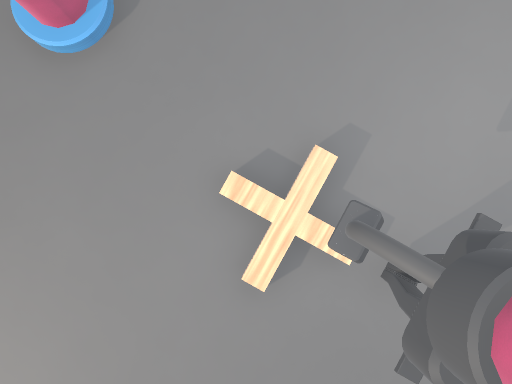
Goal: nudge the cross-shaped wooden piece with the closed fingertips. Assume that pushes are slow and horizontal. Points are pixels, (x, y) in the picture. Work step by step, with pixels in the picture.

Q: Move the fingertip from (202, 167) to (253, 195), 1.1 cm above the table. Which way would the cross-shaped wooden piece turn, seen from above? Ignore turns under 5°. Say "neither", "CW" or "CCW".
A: Center of mass: (289, 217)
Looking along the push, its line passes 0.2 cm left of the center of mass.
That leaves almost no lever to turn it.
Answer: neither
